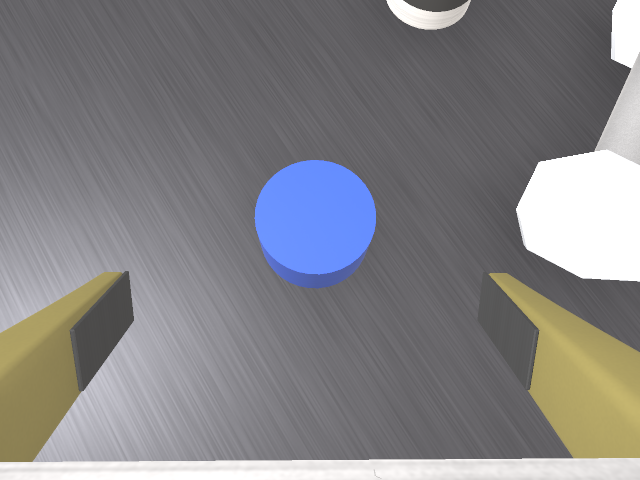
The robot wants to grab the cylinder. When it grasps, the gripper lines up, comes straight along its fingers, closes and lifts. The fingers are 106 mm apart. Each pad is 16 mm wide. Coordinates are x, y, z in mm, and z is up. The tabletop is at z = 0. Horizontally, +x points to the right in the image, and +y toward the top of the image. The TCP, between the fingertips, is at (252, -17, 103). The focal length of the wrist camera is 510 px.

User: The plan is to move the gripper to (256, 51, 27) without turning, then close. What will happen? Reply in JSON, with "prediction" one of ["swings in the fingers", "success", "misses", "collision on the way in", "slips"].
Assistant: {"prediction": "success"}
